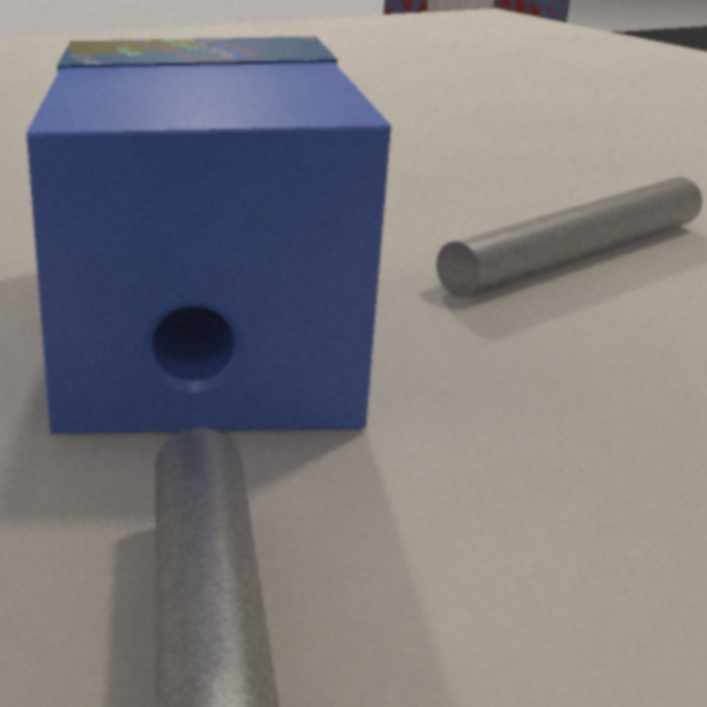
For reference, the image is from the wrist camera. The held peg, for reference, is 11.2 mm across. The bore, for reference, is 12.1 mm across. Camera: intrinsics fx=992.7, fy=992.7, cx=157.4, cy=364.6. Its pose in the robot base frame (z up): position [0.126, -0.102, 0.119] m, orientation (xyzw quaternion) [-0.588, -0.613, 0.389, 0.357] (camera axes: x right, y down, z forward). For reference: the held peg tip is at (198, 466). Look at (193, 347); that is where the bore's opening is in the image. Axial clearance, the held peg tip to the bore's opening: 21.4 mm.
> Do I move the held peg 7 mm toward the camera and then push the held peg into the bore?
Yes. It's already straight, so go ahead.
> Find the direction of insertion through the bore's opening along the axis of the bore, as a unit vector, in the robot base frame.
[-1.00, -0.05, 0.00]
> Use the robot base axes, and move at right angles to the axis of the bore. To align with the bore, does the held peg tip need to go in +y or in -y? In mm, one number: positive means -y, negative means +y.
0
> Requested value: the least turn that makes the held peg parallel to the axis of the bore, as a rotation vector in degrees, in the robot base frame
[0, 0, -1]
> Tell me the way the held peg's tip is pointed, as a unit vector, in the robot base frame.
[-1.00, -0.06, 0.00]
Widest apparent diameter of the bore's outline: 83 px
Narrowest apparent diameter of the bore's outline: 75 px
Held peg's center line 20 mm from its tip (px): (206, 563)
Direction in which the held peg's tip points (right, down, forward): [-0.01, -0.44, 0.90]
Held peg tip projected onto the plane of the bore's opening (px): (193, 388)
